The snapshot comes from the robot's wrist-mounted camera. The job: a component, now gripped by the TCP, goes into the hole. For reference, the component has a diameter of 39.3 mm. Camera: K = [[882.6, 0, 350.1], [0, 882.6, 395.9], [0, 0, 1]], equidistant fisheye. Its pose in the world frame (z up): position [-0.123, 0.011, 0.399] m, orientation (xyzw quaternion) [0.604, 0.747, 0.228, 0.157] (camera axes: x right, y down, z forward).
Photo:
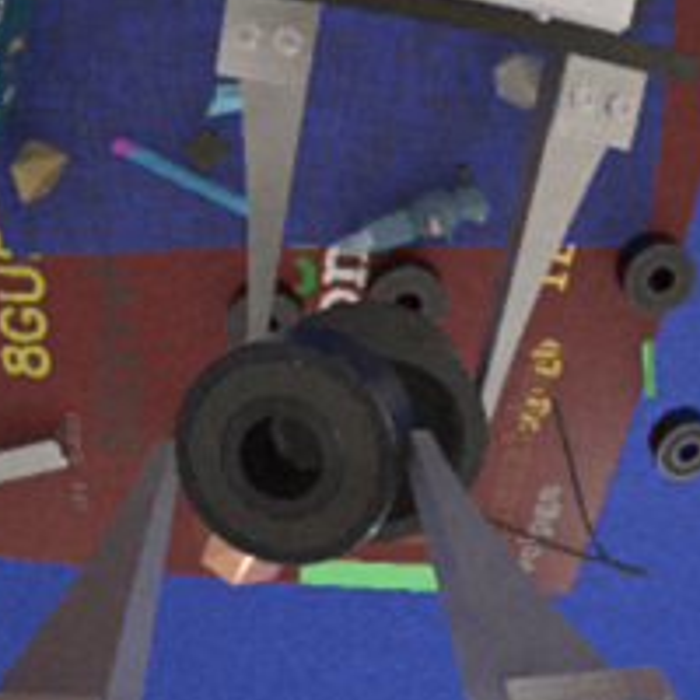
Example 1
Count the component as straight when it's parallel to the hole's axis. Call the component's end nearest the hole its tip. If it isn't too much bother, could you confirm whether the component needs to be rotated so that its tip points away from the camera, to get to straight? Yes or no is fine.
No
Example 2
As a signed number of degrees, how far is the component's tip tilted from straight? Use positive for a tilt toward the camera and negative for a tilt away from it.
-13°
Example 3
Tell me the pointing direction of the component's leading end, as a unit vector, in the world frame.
[0.26, 0.33, -0.91]
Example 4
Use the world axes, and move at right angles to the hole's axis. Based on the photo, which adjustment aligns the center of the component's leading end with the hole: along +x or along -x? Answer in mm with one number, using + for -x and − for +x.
-8.8
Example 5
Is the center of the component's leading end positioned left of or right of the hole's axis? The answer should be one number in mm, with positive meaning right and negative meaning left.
-11.7
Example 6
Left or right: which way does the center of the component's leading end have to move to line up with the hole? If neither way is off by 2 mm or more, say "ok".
right
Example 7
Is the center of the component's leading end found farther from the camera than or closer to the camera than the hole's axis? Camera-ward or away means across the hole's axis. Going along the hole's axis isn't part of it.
closer
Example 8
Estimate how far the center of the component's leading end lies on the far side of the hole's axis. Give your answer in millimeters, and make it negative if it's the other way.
-13.7
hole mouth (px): x=372, y=445
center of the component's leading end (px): x=310, y=430
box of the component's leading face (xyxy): [211, 326, 414, 529]
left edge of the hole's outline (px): x=279, y=459
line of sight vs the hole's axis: 27 degrees
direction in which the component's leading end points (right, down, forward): [0.22, -0.22, 0.95]
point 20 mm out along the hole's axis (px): x=383, y=492
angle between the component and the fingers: 20 degrees
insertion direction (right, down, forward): [-0.07, -0.39, 0.92]
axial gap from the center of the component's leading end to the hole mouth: 17.1 mm
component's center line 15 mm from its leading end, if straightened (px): x=313, y=468
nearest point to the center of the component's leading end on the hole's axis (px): x=381, y=485
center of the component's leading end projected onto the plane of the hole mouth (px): x=307, y=394
